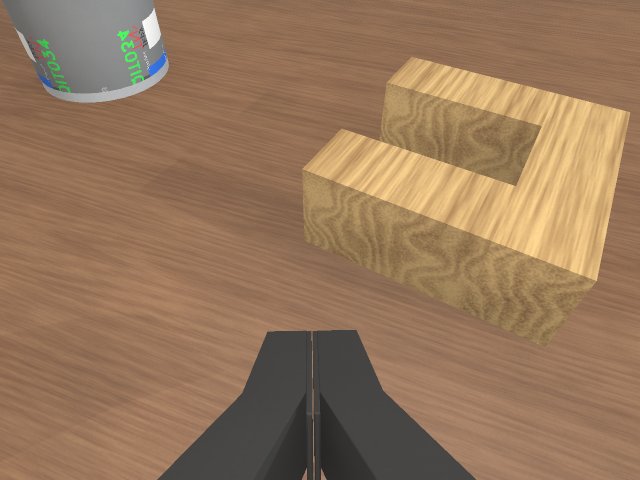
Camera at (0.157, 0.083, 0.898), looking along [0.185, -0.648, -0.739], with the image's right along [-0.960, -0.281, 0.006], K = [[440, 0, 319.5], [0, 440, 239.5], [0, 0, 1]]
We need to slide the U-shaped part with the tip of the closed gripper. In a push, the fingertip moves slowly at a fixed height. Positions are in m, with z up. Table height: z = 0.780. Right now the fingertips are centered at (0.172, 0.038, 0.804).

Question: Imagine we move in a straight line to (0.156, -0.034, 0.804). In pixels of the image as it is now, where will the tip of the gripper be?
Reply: (421, 182)

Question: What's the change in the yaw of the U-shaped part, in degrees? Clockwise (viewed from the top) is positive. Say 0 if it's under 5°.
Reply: 9
